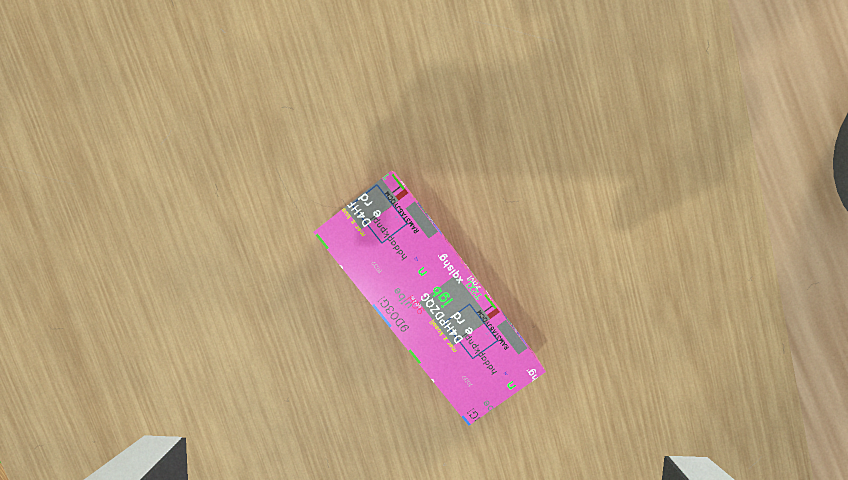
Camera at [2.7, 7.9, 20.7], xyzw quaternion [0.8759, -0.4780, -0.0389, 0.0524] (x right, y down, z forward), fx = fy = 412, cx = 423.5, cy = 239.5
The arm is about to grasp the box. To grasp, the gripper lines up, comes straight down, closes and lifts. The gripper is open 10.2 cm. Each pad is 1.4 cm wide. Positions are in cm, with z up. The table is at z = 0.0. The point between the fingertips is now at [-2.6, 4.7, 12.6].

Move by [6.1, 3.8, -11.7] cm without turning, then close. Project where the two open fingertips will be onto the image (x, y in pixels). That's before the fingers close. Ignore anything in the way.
[323, 162] and [538, 169]

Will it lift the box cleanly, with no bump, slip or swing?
No
